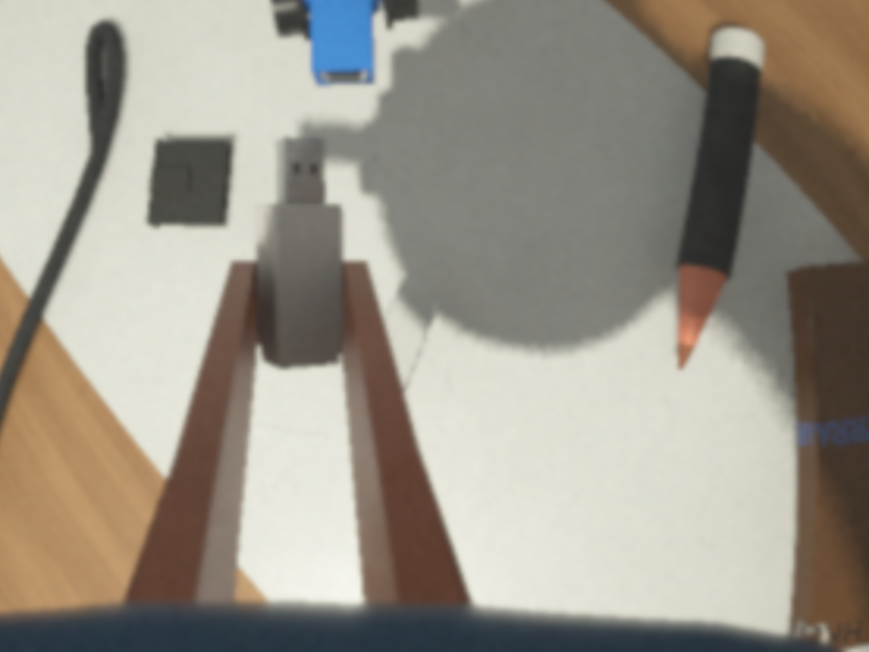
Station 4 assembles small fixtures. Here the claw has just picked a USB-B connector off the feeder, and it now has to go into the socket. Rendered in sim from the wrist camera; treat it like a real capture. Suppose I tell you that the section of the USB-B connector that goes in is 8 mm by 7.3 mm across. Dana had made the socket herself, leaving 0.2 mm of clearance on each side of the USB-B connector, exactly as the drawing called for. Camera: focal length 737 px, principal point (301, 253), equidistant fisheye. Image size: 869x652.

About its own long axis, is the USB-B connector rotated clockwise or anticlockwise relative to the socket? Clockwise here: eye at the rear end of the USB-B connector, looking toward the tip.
Clockwise

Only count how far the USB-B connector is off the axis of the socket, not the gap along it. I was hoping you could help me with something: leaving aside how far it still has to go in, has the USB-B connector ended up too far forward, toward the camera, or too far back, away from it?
back

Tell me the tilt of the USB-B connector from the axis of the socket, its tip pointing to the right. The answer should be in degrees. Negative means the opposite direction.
-0.2

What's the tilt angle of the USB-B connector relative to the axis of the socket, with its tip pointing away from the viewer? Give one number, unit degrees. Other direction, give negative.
-3.3

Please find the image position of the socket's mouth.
(344, 77)

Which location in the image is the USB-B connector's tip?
(296, 140)

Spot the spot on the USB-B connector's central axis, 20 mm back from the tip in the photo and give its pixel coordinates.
(298, 248)

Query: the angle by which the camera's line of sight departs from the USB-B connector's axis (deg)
82.3 degrees

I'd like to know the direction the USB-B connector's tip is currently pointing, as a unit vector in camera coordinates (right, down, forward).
[-0.02, -1.00, -0.02]

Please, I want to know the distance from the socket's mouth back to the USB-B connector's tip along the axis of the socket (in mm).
10.4 mm

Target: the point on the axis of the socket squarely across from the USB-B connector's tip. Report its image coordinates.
(345, 133)

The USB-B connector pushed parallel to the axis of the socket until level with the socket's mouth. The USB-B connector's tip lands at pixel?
(296, 85)
